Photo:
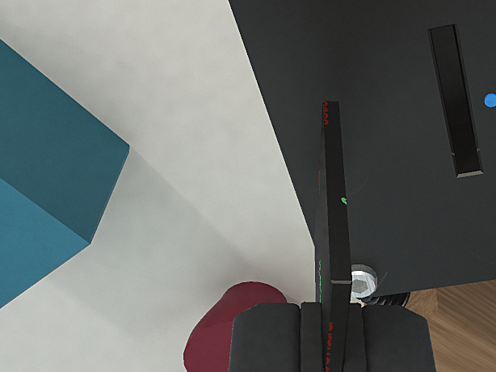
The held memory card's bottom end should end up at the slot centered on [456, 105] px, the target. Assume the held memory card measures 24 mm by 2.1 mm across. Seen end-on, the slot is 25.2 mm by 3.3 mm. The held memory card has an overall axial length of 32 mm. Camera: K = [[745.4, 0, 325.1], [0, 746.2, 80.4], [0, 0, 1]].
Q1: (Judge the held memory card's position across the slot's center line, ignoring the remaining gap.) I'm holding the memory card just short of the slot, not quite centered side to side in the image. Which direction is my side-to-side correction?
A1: Rightward.

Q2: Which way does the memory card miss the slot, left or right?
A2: left

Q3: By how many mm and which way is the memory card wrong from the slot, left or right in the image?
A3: 19 mm left

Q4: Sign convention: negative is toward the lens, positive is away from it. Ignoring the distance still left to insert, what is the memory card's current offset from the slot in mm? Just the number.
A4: 6

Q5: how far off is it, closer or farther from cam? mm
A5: farther, 6 mm

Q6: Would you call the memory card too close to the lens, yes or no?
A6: No

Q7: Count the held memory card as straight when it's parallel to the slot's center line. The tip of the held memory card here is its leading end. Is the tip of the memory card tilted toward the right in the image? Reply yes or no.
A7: no

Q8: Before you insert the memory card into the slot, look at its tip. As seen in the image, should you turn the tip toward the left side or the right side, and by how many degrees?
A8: The right side, 4 degrees

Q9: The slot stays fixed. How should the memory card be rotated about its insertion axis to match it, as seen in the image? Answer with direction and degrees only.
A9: counterclockwise 17 degrees

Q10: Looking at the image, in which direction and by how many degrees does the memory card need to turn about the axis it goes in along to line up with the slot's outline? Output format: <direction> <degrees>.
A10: counterclockwise 17

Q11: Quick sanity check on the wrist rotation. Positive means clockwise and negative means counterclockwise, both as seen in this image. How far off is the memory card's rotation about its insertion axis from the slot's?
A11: 17°
